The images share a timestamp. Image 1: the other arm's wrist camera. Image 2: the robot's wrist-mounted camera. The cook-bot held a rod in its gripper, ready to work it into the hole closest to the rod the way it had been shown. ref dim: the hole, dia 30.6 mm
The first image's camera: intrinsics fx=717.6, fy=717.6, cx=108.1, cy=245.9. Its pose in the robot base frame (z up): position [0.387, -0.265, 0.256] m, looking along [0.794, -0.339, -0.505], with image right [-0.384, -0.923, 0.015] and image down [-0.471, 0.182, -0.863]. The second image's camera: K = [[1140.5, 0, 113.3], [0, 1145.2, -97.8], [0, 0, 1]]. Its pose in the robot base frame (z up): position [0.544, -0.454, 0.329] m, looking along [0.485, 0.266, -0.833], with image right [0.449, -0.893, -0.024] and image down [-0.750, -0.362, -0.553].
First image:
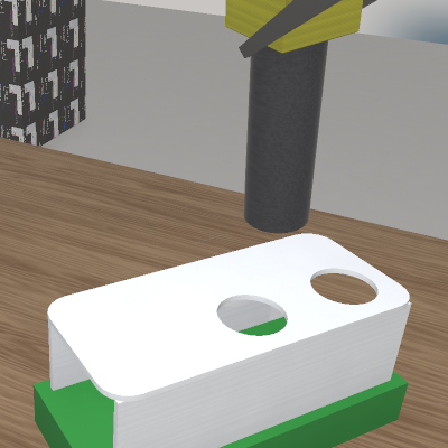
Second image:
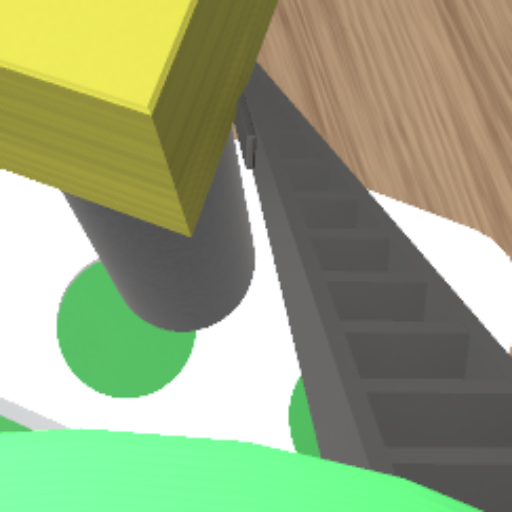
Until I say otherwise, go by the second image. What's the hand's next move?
Tilt the rod's top 8° right, pivoting on its tip. Shift the rod 11.1 mm left. Then push it straight in.
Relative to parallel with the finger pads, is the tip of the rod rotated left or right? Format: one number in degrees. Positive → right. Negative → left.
11
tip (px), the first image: (276, 214)
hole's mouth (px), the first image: (252, 314)
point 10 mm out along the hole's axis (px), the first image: (254, 295)
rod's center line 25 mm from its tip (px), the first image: (280, 162)
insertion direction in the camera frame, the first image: [-0.02, 0.86, 0.50]
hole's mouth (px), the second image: (126, 322)
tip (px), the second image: (182, 256)
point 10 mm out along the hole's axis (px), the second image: (125, 311)
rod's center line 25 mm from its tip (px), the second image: (166, 212)
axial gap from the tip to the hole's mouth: 44.4 mm
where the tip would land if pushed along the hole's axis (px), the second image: (177, 317)
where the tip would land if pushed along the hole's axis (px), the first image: (262, 302)
